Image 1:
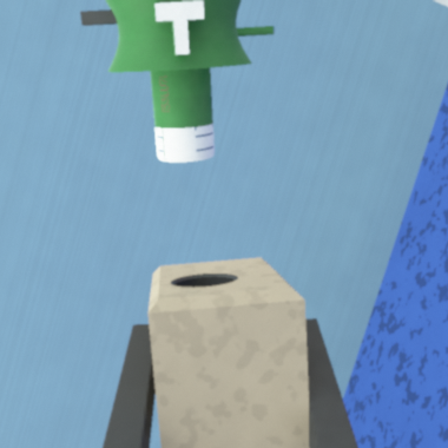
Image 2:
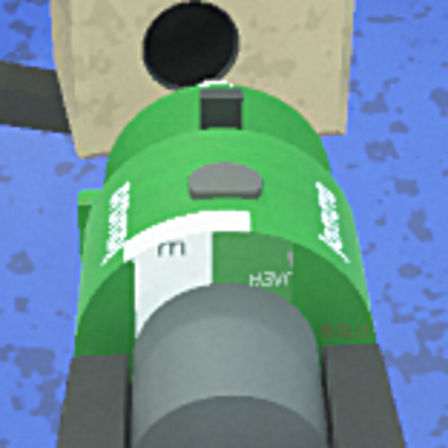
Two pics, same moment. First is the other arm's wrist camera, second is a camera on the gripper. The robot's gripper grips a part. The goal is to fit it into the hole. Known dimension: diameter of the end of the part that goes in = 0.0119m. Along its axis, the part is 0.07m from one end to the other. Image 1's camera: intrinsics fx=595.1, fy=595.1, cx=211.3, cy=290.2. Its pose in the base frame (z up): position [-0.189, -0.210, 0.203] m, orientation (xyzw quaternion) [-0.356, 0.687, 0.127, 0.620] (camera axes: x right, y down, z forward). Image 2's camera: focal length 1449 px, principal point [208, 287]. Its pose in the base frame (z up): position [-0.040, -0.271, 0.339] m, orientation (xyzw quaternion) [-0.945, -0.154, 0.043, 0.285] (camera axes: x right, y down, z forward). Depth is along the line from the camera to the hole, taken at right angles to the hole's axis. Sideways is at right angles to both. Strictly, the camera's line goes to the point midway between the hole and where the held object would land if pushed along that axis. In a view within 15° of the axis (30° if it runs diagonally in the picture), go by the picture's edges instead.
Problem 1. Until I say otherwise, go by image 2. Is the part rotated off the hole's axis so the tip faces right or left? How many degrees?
right, 9.5 degrees
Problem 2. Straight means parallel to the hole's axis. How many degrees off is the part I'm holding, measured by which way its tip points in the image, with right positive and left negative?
9.5°
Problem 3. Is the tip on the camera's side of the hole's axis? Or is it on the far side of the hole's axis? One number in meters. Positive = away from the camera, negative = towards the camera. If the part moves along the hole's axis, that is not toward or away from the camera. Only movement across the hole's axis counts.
-0.0023
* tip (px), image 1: [186, 156]
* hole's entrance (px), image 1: [204, 279]
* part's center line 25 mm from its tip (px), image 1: [177, 24]
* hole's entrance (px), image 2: [191, 47]
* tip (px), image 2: [214, 120]
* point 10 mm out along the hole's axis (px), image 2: [203, 77]
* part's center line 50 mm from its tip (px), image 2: [225, 347]
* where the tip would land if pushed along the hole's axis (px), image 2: [179, 36]
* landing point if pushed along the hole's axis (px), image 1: [196, 282]
